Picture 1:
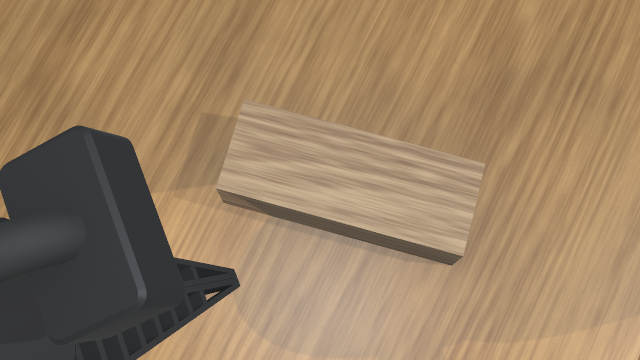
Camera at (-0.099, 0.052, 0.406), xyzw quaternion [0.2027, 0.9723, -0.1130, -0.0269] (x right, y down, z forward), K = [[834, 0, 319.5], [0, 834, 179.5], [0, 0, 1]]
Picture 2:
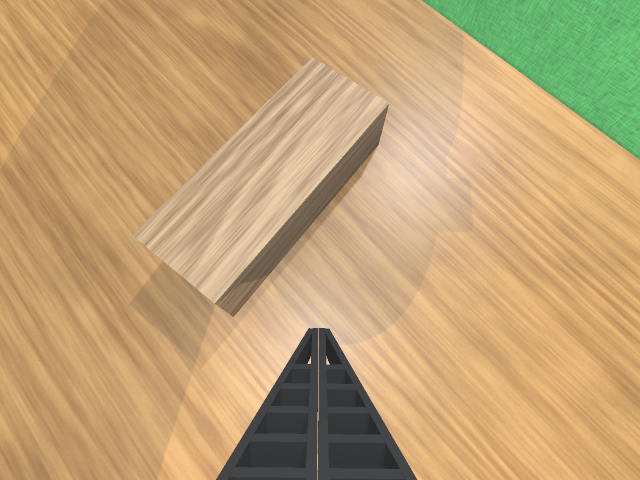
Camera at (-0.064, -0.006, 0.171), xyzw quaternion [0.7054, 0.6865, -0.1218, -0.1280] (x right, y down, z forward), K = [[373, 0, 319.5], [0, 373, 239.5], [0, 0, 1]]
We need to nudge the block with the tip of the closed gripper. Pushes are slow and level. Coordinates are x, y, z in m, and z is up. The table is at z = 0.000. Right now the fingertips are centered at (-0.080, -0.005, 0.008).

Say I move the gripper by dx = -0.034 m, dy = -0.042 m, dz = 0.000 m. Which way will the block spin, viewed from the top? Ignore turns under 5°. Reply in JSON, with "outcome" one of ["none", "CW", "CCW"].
{"outcome": "CW"}

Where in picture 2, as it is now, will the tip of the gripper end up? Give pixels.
(225, 264)

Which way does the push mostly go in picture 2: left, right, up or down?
left

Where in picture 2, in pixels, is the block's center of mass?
(274, 183)
